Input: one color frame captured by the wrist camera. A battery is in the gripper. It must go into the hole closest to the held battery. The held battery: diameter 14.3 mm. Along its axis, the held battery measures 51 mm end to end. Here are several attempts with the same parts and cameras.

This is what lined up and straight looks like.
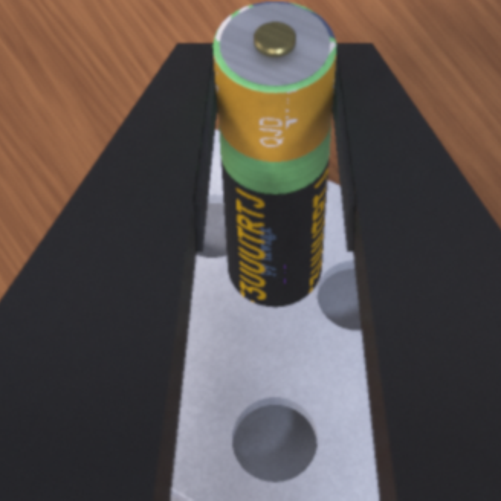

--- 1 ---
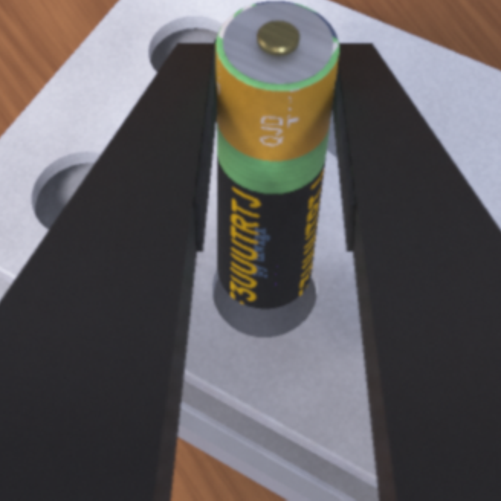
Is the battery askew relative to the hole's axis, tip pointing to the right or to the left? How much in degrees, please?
Left, 2.3°
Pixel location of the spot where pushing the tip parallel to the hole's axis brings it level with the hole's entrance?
x=265, y=301

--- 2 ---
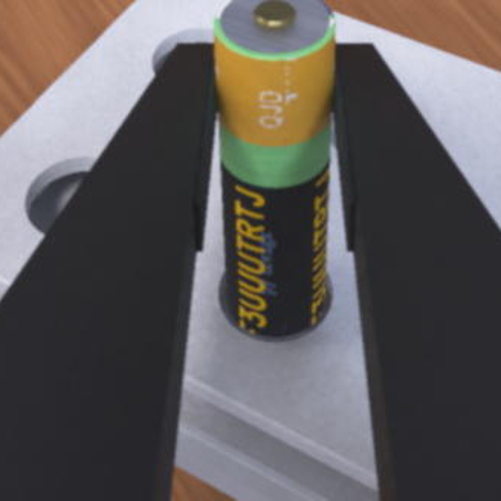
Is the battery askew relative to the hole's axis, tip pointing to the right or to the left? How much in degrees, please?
Right, 0.2°
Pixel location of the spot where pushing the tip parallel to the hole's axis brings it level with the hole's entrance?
x=275, y=303

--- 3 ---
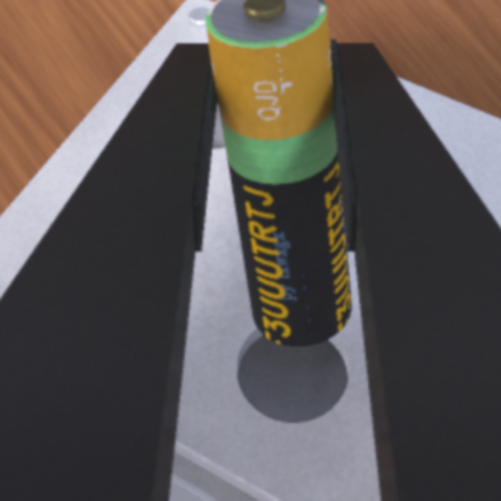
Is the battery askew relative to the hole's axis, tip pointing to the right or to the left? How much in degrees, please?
Right, 6.4°
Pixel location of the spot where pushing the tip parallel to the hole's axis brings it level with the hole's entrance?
x=300, y=349

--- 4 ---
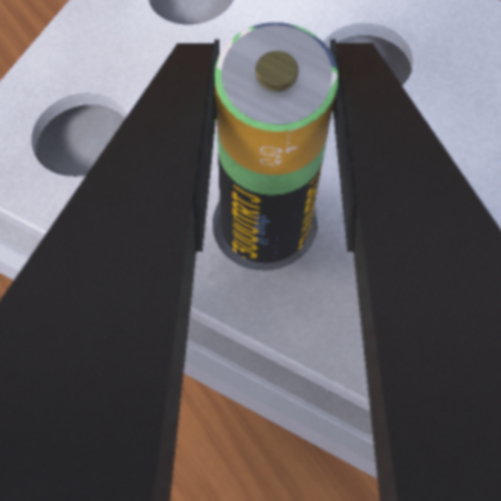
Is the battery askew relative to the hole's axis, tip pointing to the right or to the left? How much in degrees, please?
Left, 3.5°
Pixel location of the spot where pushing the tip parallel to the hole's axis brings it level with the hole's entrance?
x=266, y=225

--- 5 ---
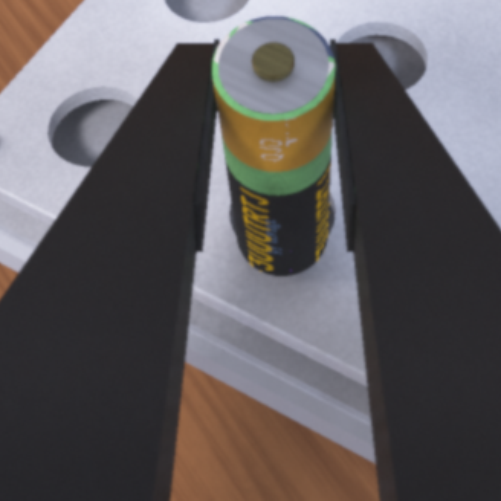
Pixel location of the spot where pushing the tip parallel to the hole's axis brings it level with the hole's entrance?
x=282, y=236

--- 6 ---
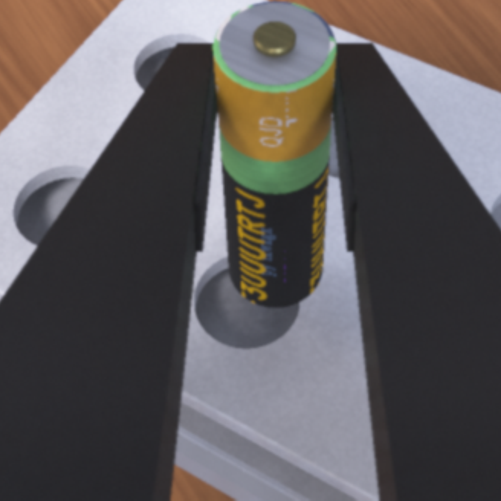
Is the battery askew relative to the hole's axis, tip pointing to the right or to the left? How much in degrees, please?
Right, 0.2°
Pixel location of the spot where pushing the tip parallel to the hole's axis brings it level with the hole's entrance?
x=275, y=301

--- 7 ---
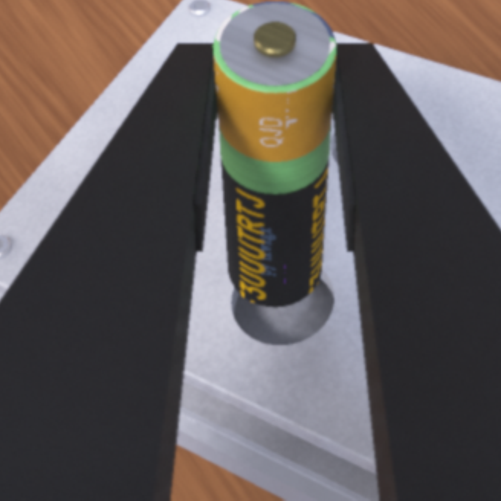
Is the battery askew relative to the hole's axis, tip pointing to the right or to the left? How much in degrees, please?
Left, 5.2°
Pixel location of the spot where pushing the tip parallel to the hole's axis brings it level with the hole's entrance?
x=284, y=317
